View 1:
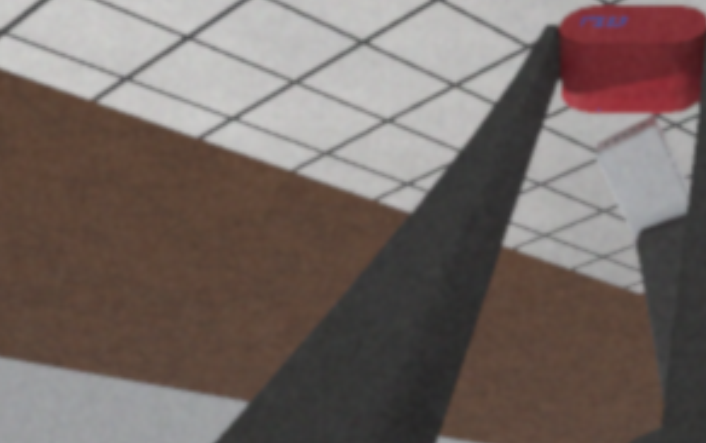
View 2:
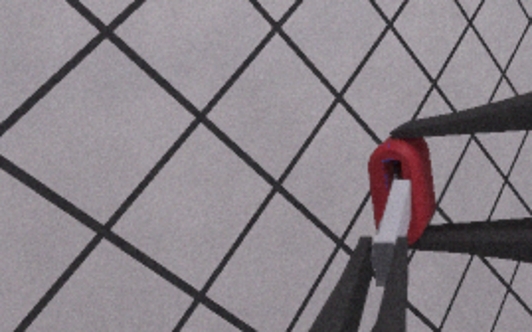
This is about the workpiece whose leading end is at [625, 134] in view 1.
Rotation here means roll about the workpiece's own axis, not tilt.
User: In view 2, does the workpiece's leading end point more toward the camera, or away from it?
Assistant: Away
